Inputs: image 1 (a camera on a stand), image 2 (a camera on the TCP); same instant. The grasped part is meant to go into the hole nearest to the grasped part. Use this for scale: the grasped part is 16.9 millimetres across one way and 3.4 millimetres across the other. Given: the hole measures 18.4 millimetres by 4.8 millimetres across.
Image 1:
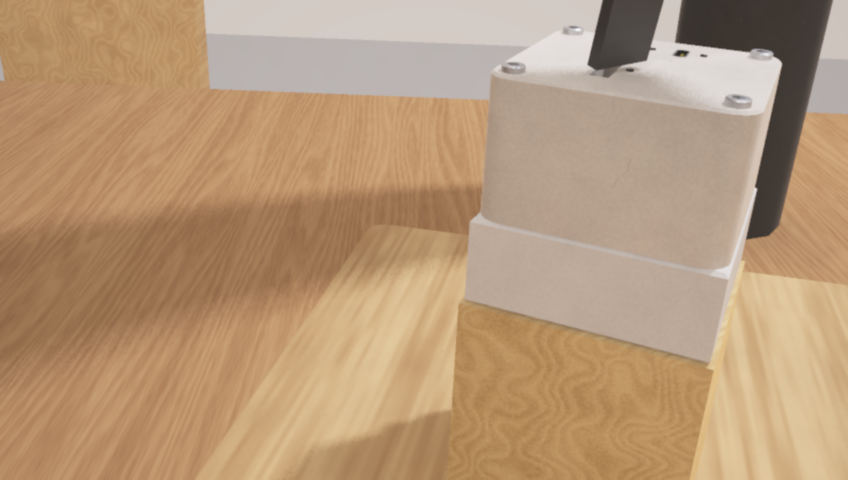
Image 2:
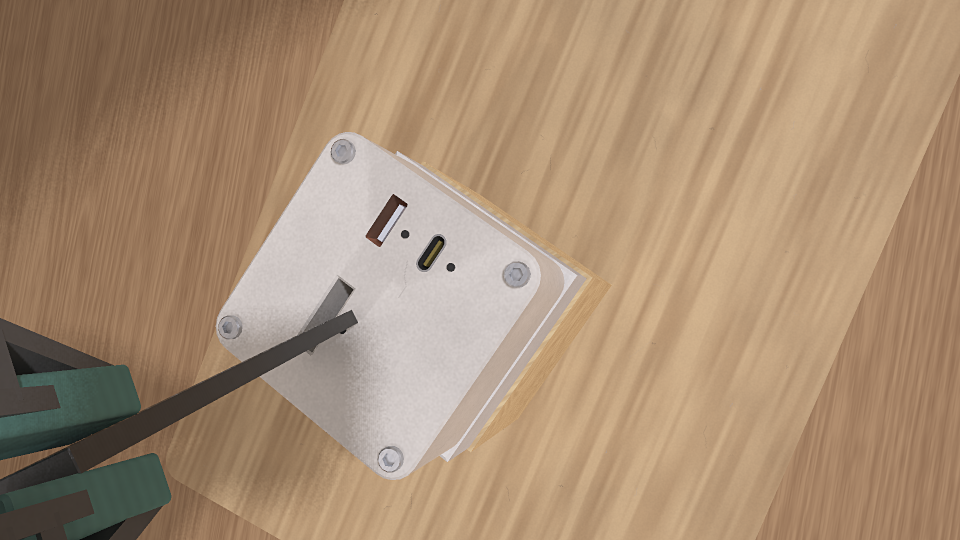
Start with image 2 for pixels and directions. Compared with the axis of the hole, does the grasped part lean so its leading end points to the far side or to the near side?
far side
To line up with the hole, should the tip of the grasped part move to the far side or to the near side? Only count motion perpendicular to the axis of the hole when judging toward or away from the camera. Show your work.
Image 2: leading end at x=325, y=330, hole at x=324, y=315
Image 1: leading end at x=617, y=63, hole at x=606, y=67
Let g be the gap along the axis, d the offset away from image 2's camera, and s the offset downward in image 2
s ≈ 3.5 mm
In image 2 it looks -0.2 mm out along the axis: 0.45 g + 0.89 d - 0.02 s = -0.2
In image 1 it looks 1.2 mm out along the axis: 0.97 g - 0.1 d - 0.21 s = 1.2
Solving: g = 1.9 mm, d = -1.1 mm
Answer: far side
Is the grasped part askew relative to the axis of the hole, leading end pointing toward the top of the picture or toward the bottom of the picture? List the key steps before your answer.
Leading end at x=325, y=330
50 mm back along its center line: x=202, y=392
If it were straight, that would be at x=190, y=338
The difference has a component of 54.8 px toward the bottom of the picture
At about 5.97 px/mm, that's 54.8 / 5.97 = 9.2 mm
Its back end leans asin(9.2 / 50) = 11° that way, so its leading end points toward the top of the picture
Answer: up
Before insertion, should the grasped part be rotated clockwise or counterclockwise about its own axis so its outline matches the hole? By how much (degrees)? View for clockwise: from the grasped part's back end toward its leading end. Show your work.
Across its leading end, its midline runs from x=321, y=323 to x=328, y=336
Matched to the hole, that would run from x=319, y=326 to x=330, y=334
So it's rolled about 31° clockwise
Answer: counterclockwise, 31 degrees
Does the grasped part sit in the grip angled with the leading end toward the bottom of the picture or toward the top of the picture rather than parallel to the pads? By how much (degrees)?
up, 11 degrees
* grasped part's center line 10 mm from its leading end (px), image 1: x=627, y=23
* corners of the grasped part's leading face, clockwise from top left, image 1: x=586, y=65, x=637, y=56, x=646, y=61, x=596, y=71
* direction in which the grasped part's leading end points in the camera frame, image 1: [-0.11, 0.81, 0.58]
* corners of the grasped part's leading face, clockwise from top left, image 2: x=292, y=337, x=352, y=309, x=358, y=322, x=298, y=350
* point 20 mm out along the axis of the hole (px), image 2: x=280, y=316
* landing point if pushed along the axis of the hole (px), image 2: x=328, y=329
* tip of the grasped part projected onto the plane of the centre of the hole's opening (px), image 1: x=616, y=71
